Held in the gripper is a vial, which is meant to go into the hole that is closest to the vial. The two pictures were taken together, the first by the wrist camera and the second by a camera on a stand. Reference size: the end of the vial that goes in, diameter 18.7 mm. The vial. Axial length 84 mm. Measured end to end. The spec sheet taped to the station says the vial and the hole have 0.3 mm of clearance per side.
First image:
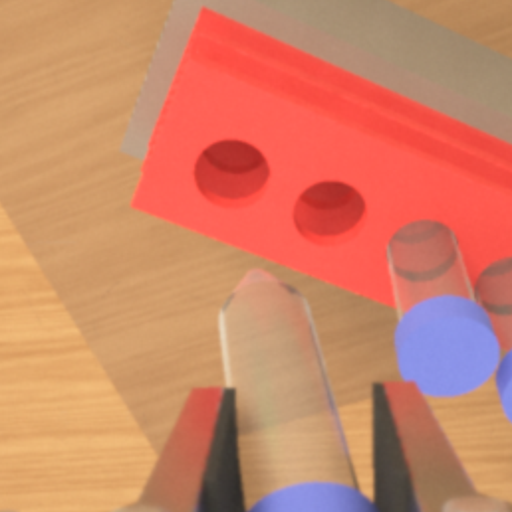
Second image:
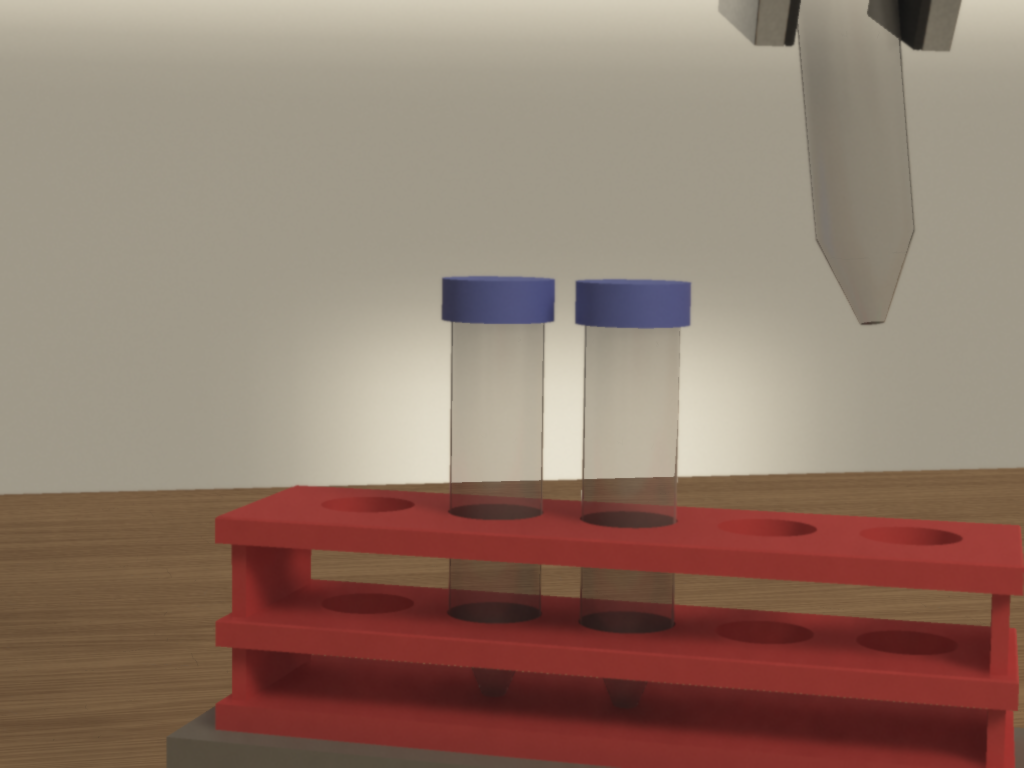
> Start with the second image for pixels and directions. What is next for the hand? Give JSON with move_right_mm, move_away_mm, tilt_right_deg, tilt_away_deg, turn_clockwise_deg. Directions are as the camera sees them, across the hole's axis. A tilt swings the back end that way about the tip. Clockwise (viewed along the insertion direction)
{"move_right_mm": 8.4, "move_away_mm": -2.5, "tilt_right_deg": 6, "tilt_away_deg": 4, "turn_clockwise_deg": 0}
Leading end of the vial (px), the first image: (256, 277)
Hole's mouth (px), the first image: (232, 174)
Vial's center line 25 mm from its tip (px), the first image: (269, 343)
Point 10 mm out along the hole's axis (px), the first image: (230, 193)
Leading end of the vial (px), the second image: (872, 323)
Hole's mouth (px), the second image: (910, 535)
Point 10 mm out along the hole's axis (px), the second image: (912, 483)
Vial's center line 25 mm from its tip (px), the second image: (861, 191)
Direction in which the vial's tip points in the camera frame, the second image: [0.11, 0.98, 0.14]
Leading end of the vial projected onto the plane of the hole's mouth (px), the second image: (865, 531)
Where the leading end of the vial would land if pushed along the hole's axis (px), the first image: (260, 194)
